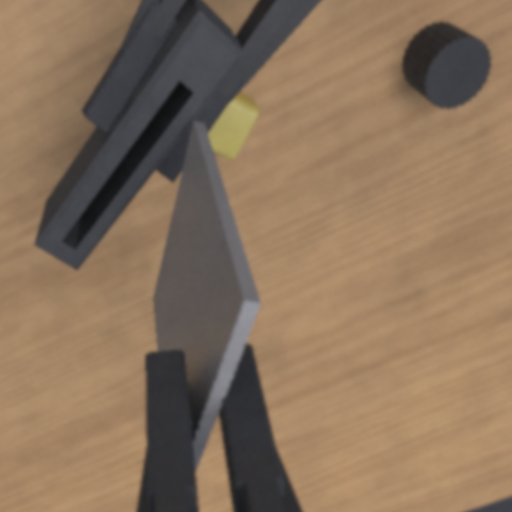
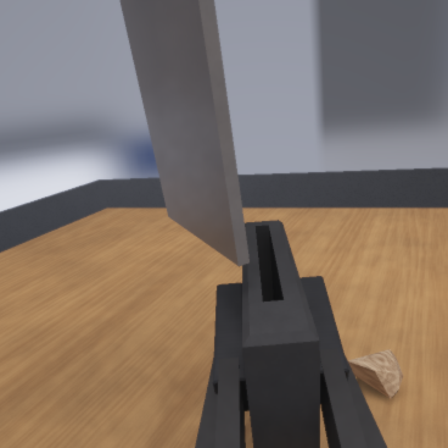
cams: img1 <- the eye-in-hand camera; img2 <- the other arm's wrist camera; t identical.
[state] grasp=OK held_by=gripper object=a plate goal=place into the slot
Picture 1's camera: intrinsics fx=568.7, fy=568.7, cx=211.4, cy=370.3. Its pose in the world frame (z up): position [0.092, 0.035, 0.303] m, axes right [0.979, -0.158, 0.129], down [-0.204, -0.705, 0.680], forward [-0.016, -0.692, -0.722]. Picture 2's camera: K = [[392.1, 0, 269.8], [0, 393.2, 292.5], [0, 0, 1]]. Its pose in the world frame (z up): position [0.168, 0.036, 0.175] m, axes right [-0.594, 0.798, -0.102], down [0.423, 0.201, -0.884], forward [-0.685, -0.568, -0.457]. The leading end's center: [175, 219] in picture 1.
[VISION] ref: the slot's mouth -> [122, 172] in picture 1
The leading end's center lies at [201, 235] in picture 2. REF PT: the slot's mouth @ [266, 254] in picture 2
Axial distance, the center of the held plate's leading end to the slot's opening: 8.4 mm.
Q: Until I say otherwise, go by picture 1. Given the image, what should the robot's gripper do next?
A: Twist the plate 26 deg clockwise, as seen from its rear end. Shift the plate 16.4 mm left and 11.9 mm towards the camera. Then push it straight in.
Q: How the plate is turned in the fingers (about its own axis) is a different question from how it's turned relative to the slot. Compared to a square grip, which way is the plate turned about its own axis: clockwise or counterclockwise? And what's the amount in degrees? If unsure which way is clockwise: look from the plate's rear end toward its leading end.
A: 16 deg clockwise
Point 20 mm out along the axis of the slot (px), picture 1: [121, 200]
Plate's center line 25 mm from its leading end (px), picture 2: [185, 153]
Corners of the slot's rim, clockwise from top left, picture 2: [255, 226], [268, 224], [283, 300], [262, 301]
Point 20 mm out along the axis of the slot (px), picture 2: [262, 193]
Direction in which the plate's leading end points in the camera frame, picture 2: [0.10, 0.89, 0.45]
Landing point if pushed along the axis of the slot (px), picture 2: [204, 260]
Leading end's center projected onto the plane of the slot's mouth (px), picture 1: [174, 208]
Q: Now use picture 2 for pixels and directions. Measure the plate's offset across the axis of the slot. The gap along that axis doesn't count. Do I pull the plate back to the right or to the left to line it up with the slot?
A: right
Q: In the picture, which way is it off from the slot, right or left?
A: left
